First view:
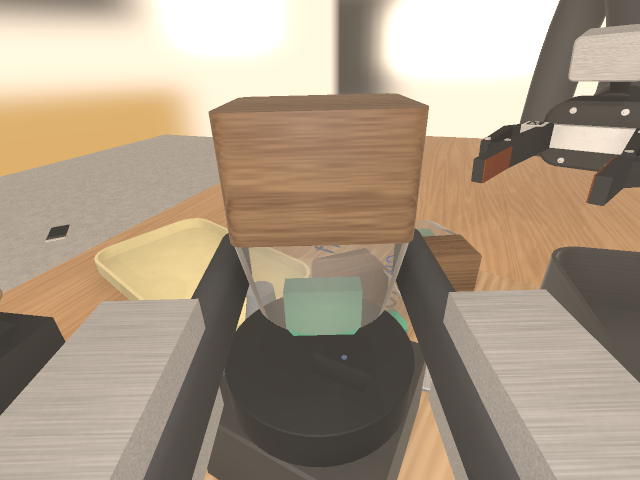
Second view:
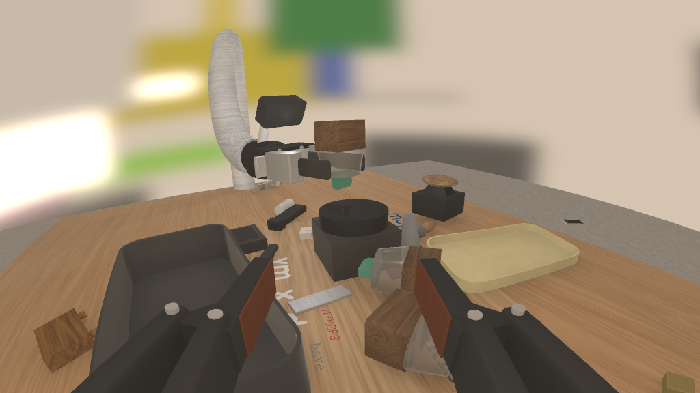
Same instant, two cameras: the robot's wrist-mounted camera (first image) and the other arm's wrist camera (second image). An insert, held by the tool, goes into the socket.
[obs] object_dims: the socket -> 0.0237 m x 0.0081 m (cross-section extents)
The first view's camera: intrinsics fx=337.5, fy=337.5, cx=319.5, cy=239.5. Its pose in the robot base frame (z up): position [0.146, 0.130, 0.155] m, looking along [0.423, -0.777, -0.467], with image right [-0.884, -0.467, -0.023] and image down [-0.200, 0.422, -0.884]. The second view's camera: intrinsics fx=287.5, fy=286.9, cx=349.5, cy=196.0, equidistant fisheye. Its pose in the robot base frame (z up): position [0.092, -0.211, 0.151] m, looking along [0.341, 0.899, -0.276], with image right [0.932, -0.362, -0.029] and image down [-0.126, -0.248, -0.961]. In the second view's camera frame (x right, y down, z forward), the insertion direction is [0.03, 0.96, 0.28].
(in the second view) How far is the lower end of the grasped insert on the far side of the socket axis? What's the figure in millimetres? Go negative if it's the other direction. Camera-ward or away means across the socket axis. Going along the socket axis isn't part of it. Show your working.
The second view: tip at (342, 187), socket at (340, 207)
The first view: tip at (323, 328), socket at (336, 371)
Let g be the gap along the axis, d the offset away from the second view's camera, and s the offset to the right in the second view
s ≈ 2.3 mm
In the second view it looks 20.7 mm out along the axis: 0.95 g + 0.31 d = 20.7
In the first view it looks 12.8 mm out along the axis: 0.65 g - 0.54 d + 0.53 s = 12.8
Solving: g = 20.7 mm, d = 3.4 mm
So: +3.4
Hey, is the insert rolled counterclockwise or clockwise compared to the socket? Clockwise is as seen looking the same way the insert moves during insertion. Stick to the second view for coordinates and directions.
Counterclockwise
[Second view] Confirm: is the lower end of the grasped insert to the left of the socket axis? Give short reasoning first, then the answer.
Tip at (342, 187), socket at (340, 207)
Gap along the axis ≈ 20.6 mm
Pushed straight in, it lands at (342, 206)
Its miss has a component of 2.2 px right
Scale that way ≈ 0.97 px/mm
Offset = 2.2 / 0.97 = 2.3 mm
So: No
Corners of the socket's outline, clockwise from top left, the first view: (312, 352), (372, 375), (363, 393), (301, 367)
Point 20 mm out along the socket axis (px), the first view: (336, 328)
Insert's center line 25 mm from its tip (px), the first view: (322, 261)
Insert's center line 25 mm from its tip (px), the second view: (341, 163)
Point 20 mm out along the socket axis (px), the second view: (339, 189)
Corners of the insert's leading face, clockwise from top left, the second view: (333, 189), (345, 185), (350, 186), (337, 189)
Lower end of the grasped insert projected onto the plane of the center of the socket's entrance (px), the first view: (324, 373)
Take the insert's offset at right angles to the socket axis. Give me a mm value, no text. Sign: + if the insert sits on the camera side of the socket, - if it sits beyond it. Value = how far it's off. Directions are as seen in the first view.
0.8
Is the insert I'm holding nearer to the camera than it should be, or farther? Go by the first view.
It's nearer than it should be.
